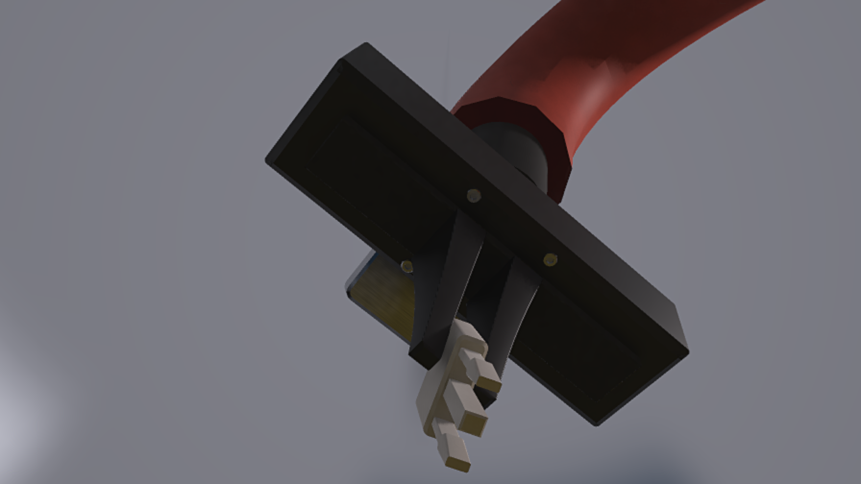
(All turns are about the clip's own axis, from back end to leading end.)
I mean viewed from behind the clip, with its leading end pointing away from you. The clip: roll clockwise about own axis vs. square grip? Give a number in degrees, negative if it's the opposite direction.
+19
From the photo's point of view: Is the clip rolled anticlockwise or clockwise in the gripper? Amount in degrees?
19° anticlockwise
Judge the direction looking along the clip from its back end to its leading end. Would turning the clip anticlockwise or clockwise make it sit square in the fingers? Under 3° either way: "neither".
Anticlockwise
